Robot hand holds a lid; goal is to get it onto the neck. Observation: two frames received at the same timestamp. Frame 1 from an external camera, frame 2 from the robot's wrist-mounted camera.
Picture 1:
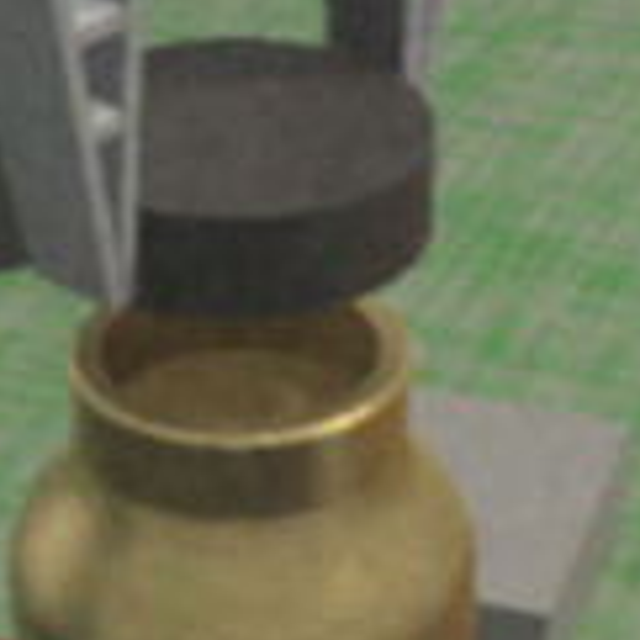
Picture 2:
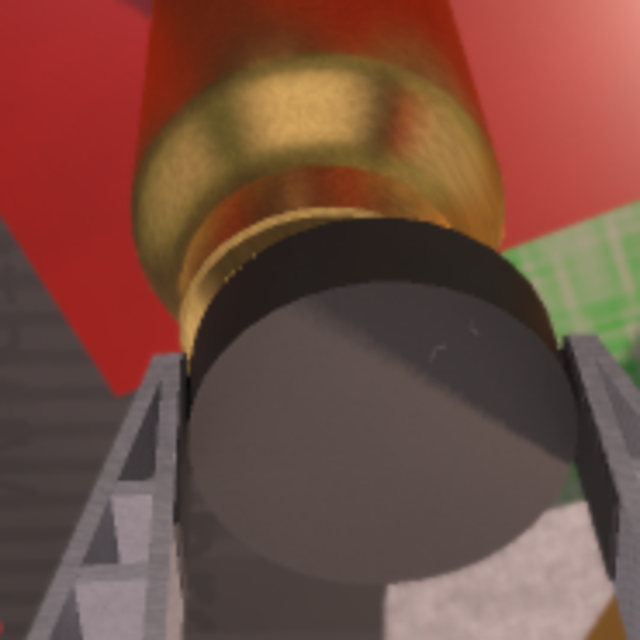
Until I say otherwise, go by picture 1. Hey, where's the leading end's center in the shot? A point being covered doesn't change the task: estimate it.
(237, 223)
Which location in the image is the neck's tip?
(240, 346)
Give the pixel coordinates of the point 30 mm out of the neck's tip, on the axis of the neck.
(236, 88)
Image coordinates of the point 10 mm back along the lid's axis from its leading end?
(236, 137)
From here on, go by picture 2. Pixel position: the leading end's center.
(372, 368)
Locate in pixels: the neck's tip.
(328, 335)
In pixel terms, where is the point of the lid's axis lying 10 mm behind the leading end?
(380, 430)
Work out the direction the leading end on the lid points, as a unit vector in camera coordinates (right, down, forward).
[0.01, -0.43, 0.90]
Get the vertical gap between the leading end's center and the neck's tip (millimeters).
11.4 mm
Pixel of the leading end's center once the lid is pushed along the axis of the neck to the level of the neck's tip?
(364, 306)
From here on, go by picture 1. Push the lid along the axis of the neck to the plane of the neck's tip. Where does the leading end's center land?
(239, 317)
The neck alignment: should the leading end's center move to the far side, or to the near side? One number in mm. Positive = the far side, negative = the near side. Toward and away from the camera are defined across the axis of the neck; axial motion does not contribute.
-6.1
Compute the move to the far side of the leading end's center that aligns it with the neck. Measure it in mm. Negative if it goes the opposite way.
-6.1
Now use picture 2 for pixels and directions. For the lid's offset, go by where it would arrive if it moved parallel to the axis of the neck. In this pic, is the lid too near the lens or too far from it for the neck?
Too near
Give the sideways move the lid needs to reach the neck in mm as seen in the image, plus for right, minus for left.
-4.7 mm
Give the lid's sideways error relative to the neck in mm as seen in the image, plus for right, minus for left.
+4.7 mm
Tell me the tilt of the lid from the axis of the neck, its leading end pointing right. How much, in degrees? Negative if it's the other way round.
0
